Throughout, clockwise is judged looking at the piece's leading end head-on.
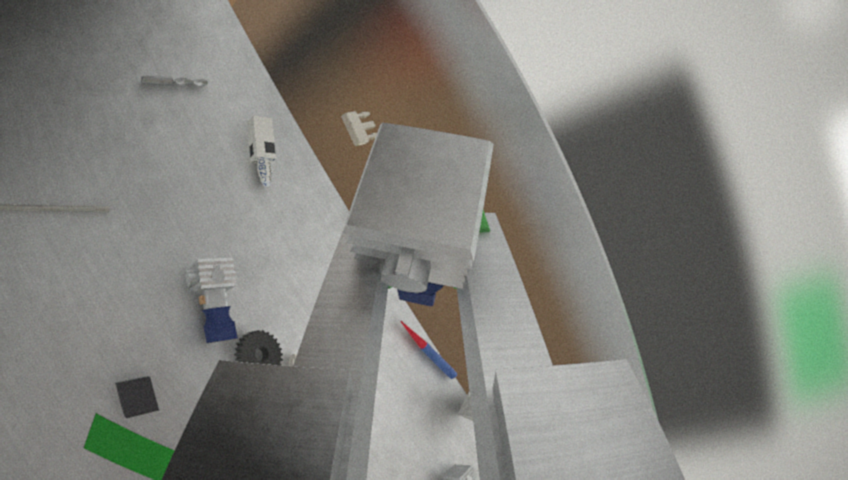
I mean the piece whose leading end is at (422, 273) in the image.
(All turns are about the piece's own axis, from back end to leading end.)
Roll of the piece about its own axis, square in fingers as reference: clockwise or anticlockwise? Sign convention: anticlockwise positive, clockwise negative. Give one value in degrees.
+13
